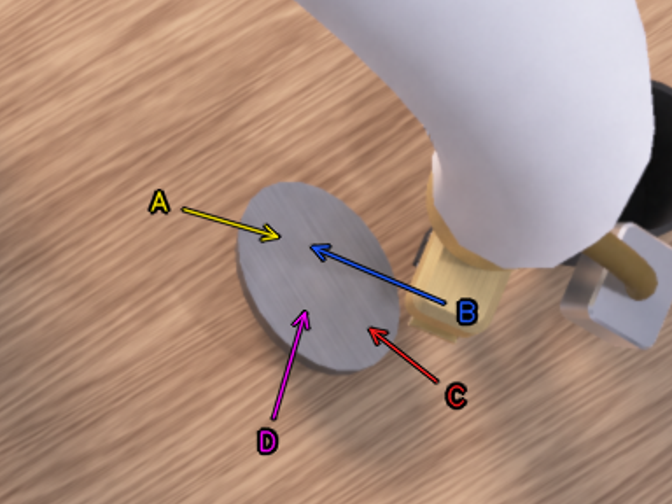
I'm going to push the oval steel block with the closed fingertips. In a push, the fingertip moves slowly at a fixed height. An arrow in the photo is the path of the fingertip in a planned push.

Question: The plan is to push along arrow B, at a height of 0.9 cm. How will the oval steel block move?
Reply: It slides, and turns counterclockwise by about 15° (seen from above).
